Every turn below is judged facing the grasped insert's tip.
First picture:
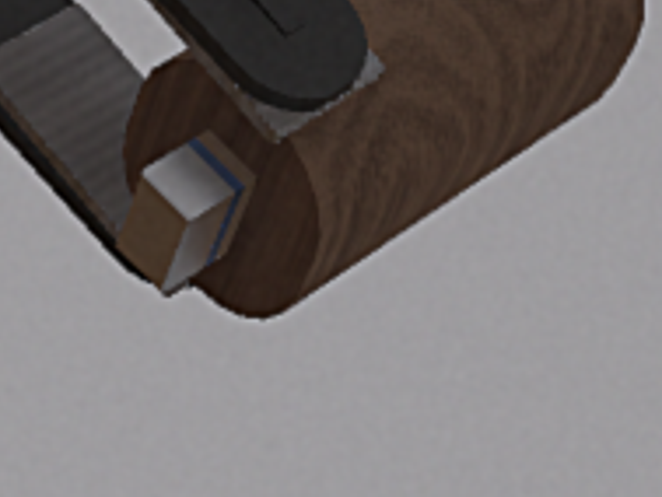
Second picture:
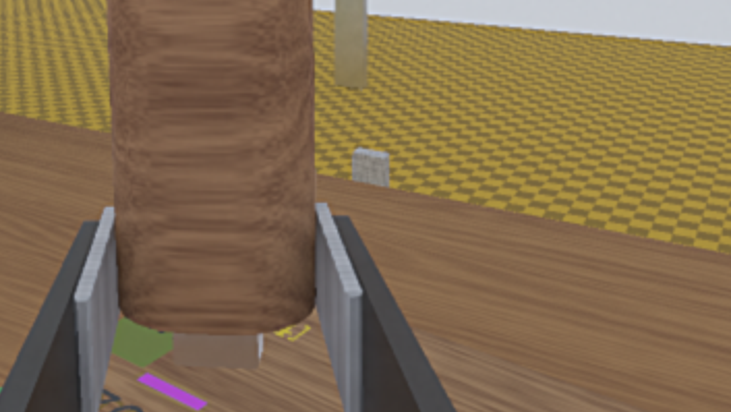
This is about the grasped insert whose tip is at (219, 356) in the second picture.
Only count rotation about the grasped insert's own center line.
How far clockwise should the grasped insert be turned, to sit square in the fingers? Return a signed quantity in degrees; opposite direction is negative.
8
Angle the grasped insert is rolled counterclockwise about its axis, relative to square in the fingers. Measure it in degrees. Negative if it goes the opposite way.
8
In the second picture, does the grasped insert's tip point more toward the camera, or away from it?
Away
